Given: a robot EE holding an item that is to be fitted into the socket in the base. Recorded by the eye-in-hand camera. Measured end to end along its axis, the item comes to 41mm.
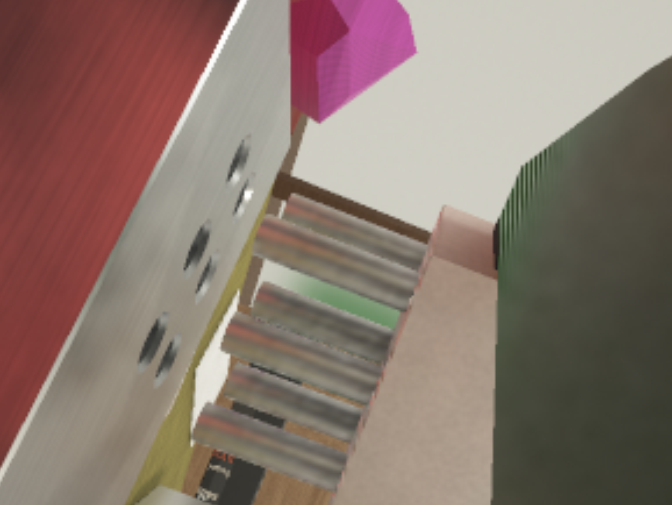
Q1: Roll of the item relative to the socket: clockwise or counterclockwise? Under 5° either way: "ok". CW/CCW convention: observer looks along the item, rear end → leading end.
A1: Counterclockwise
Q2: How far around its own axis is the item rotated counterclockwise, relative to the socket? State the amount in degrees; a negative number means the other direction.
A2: 35
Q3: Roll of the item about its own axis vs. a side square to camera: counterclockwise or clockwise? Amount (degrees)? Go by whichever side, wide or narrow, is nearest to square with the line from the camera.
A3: Counterclockwise, 24°
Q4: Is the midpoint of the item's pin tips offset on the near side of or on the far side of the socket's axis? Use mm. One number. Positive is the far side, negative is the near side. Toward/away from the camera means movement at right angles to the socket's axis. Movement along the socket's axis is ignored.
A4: -5.7
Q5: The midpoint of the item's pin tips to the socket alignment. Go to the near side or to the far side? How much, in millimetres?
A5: Far side, 5.7 mm
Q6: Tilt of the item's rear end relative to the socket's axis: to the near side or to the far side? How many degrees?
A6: Near side, 1°
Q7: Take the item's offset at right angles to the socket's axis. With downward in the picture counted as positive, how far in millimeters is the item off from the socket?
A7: +3.8 mm
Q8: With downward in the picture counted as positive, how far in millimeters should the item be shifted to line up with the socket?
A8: -3.8 mm
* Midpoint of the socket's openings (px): [202, 263]
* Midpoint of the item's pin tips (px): [244, 313]
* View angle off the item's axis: 81°
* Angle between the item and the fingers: 89°
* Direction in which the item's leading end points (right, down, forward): [-0.93, -0.36, -0.05]
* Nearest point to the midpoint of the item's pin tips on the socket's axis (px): [261, 287]
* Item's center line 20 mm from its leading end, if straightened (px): [400, 375]
